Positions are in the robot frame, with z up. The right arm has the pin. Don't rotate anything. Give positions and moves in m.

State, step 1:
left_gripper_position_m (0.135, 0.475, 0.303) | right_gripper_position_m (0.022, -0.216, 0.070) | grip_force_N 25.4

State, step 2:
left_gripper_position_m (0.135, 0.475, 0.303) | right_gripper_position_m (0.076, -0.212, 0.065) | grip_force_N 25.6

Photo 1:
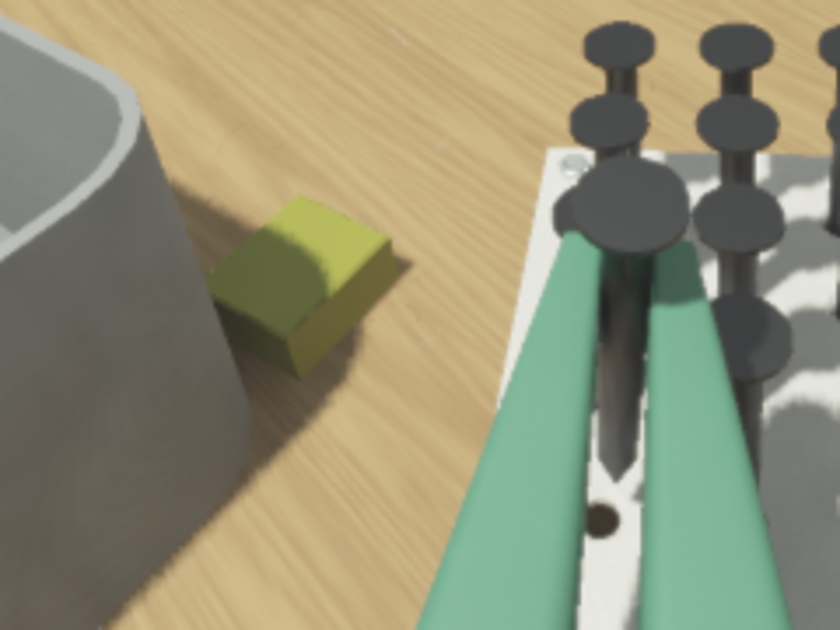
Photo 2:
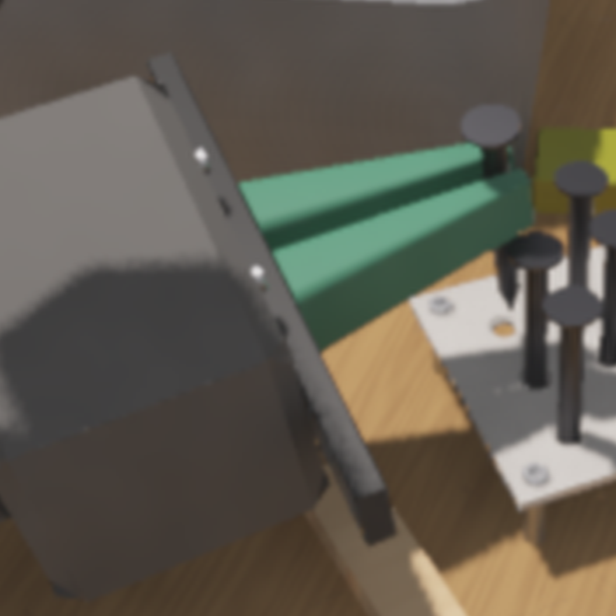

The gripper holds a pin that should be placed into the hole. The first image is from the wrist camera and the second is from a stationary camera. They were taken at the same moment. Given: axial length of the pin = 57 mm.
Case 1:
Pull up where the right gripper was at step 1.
(0.022, -0.216, 0.070)

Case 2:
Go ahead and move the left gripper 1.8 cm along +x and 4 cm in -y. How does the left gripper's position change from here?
(0.018, -0.040, 0.000)

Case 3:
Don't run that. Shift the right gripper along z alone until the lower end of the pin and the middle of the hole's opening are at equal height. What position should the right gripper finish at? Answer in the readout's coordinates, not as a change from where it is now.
(0.076, -0.212, 0.059)
